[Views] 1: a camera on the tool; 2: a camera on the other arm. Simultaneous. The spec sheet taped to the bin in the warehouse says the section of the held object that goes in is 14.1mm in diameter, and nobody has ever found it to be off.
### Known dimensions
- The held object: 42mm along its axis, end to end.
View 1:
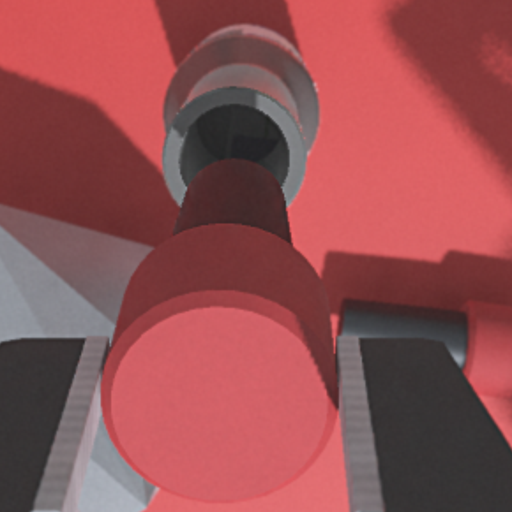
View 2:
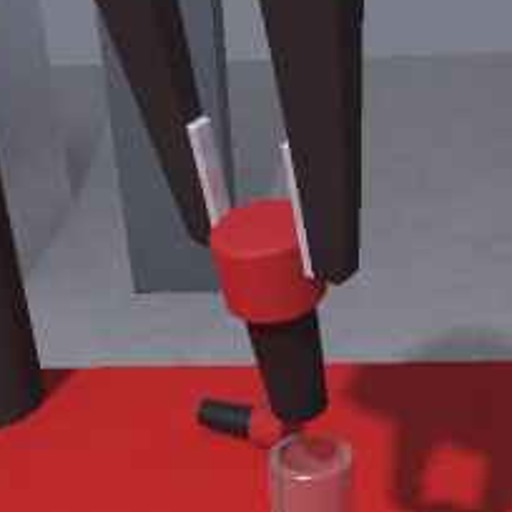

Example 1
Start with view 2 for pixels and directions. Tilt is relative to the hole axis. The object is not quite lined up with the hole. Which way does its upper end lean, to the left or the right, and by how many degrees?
To the left, 7.9°
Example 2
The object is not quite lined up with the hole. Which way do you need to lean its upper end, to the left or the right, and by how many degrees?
To the right, 7.9°
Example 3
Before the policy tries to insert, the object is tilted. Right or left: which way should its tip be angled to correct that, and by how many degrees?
Left, 7.9 degrees
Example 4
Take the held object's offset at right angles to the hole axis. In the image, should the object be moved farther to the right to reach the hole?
Yes
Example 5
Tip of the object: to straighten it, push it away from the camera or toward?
Toward
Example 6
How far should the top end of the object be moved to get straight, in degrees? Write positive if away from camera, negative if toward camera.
+8.5°
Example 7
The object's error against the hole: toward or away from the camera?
Toward
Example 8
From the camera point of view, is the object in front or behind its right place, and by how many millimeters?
In front, 2.9 mm
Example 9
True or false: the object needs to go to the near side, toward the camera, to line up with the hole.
False
